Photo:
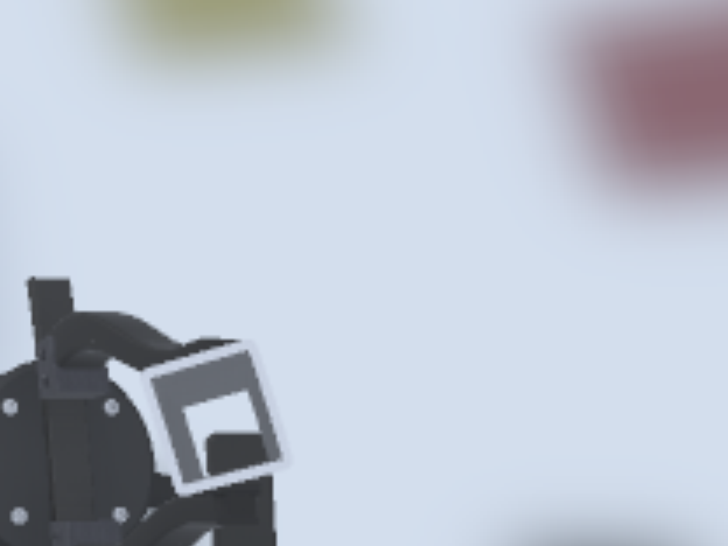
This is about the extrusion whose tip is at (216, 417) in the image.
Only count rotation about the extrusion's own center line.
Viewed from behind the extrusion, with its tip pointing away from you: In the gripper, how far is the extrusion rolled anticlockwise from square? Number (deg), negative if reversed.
-13

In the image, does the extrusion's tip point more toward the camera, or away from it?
Toward

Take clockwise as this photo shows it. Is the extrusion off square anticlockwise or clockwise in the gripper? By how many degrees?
Anticlockwise, 13 degrees
